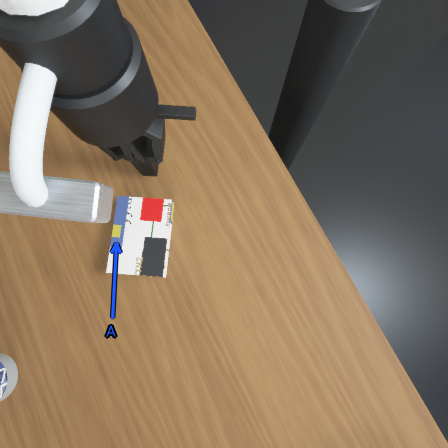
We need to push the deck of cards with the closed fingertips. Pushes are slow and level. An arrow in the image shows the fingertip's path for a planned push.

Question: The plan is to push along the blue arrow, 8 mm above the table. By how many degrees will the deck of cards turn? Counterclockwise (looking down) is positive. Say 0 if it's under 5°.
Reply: -25
